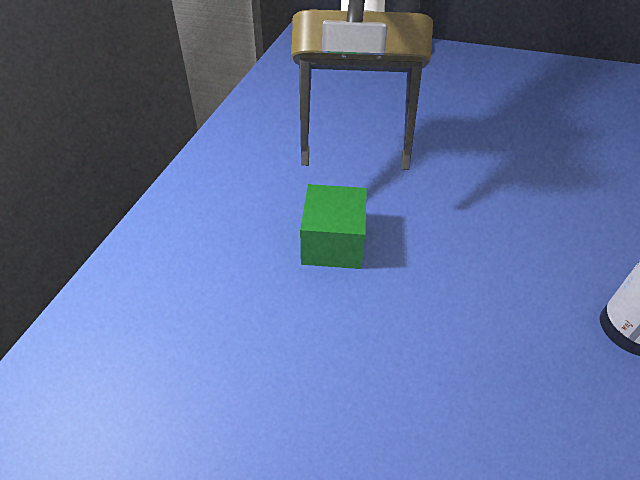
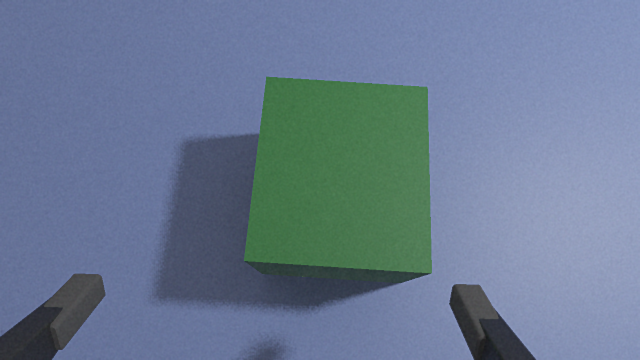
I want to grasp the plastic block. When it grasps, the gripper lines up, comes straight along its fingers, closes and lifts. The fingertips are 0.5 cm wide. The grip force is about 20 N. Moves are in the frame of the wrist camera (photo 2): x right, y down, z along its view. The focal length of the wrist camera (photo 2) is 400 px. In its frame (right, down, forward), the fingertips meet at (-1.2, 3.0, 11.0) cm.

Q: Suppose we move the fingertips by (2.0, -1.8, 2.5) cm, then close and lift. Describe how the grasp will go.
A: It's held firmly, and lifts cleanly.
